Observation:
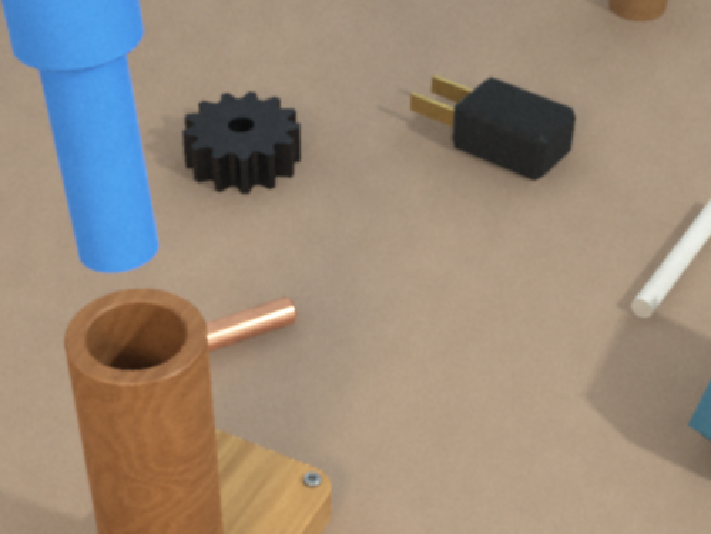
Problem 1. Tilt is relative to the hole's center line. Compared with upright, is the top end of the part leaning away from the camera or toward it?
away
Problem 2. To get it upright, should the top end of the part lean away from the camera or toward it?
toward
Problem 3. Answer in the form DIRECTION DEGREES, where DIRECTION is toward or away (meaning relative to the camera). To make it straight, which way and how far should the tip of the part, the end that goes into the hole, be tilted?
away 6
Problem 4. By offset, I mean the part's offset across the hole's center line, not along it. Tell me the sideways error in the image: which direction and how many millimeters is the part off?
Left, 1 mm
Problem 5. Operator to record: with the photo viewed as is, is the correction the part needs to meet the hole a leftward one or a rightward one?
Rightward
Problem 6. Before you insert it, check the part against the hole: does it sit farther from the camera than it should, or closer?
Farther
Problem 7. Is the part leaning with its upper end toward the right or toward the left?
Its upper end is leaning toward the left.
